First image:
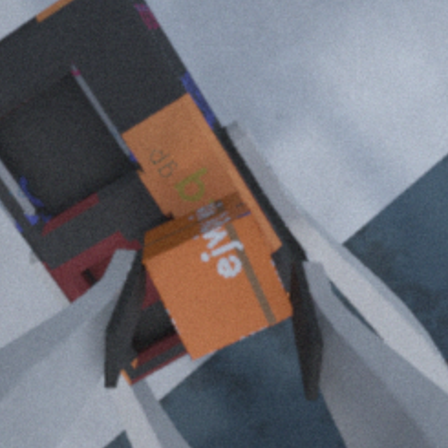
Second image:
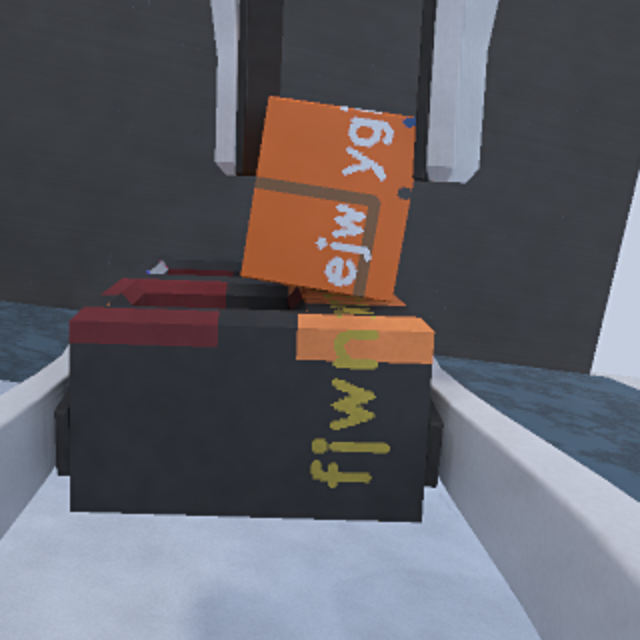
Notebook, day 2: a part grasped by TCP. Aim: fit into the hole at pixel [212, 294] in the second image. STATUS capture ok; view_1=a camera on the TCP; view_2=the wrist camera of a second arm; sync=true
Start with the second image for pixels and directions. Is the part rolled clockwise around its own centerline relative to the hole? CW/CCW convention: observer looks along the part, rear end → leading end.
yes
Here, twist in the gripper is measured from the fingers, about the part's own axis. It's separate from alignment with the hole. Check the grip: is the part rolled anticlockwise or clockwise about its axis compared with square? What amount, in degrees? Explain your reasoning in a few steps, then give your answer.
Across its leading end, its midline runs from [250, 271] to [389, 295]
Square in the fingers, that would run from [262, 270] to [381, 297]
So it's rolled about 28° anticlockwise
Answer: 28° anticlockwise
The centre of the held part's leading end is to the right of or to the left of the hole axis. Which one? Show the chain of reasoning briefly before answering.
Leading end at [319, 283], hole at [212, 294]
Gap along the axis ≈ 2.1 mm
Pushed straight in, it lands at [318, 296]
Its miss has a component of 106.2 px to the right
Scale that way ≈ 6.53 px/mm
Offset = 106.2 / 6.53 = 16.3 mm
Answer: right
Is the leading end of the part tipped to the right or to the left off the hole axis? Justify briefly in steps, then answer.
Leading end at [319, 283]
20 mm back along its center line: [341, 152]
If it were straight, that would be at [325, 150]
The difference has a component of 16.6 px to the right
At about 6.68 px/mm, that's 16.6 / 6.68 = 2.5 mm
Its rear end leans asin(2.5 / 20) = 7° that way, so its leading end points to the left
Answer: left
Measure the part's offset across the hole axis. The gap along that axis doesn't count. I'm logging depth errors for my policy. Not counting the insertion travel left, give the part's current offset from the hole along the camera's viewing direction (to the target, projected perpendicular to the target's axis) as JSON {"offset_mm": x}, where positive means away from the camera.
{"offset_mm": 1.2}
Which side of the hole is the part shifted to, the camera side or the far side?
The far side, 1.2 mm.
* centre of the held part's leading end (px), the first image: [211, 255]
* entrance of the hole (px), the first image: [152, 292]
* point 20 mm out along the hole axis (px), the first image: [141, 328]
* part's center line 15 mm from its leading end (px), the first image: [216, 273]
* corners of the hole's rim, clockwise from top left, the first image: [77, 275], [168, 221], [225, 308], [137, 358]
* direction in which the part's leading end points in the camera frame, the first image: [-0.10, -0.22, 0.97]
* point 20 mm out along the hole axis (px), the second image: [215, 161]
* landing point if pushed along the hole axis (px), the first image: [211, 252]
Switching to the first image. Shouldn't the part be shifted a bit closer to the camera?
No
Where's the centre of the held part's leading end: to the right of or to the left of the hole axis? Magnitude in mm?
11.2 mm right
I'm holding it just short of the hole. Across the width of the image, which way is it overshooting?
To the right.
